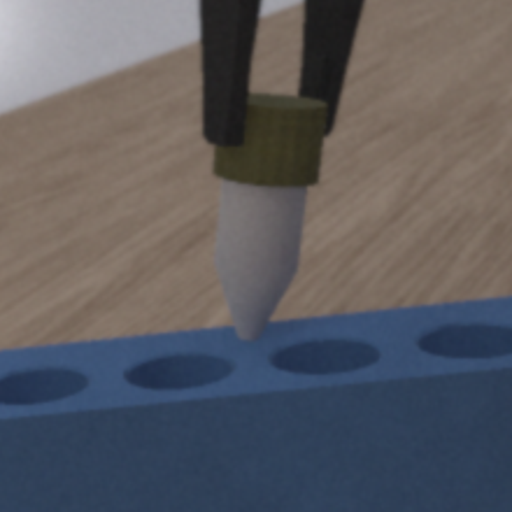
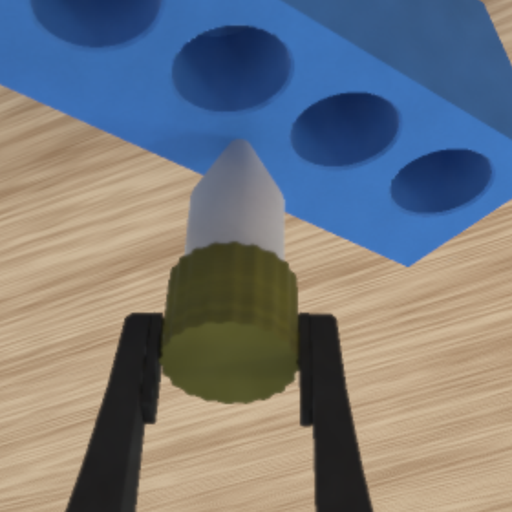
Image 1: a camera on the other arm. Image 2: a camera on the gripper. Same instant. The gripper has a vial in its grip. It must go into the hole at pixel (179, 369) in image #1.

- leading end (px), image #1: (248, 337)
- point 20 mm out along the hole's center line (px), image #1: (167, 256)
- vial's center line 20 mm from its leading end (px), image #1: (259, 227)
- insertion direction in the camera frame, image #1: [0.13, 0.96, 0.25]
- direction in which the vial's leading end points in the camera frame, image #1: [-0.06, 0.97, 0.25]
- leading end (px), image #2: (239, 147)
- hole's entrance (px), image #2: (345, 133)
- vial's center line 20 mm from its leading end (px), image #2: (235, 237)
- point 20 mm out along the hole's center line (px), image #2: (370, 231)
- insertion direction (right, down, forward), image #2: [-0.09, -0.73, 0.67]
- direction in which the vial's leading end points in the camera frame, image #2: [0.06, -0.65, 0.75]
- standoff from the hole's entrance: 0.05 cm
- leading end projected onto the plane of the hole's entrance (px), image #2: (239, 144)
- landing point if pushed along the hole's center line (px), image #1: (248, 340)
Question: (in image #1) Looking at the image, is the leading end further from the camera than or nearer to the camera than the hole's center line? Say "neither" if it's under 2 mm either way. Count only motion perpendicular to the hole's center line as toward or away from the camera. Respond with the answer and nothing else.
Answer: further
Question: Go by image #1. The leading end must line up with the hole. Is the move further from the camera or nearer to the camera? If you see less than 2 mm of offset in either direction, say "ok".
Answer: nearer
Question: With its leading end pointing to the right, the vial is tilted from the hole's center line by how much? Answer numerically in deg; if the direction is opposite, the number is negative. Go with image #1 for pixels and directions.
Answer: -10.7
